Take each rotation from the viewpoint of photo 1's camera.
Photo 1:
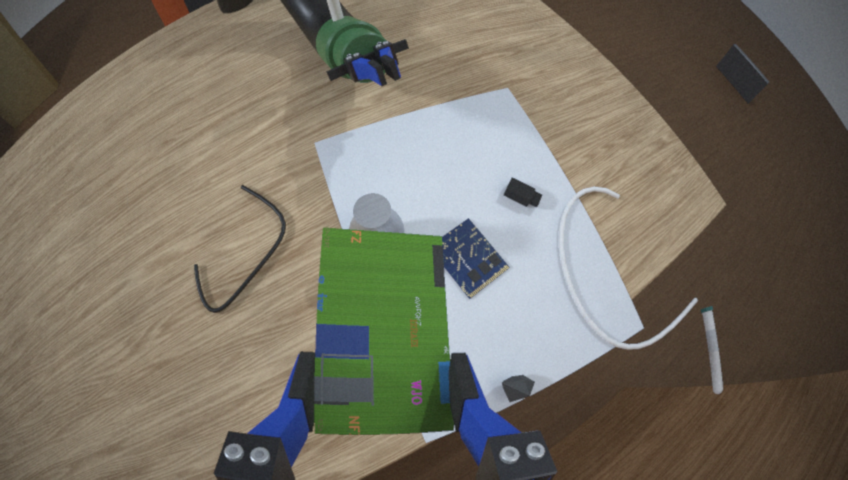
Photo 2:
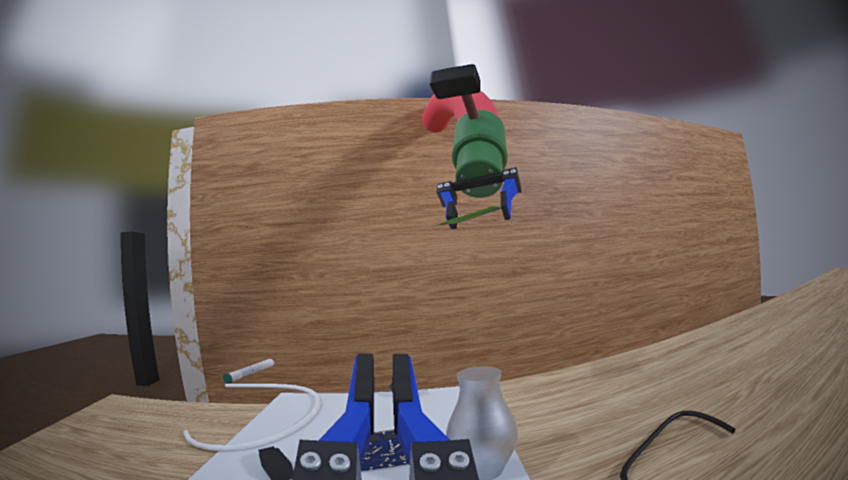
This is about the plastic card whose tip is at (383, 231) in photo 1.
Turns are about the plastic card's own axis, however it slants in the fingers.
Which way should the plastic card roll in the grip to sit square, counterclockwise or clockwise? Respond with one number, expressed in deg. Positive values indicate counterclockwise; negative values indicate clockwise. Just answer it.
8

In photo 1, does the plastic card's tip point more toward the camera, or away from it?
Away

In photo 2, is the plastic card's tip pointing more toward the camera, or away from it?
Toward
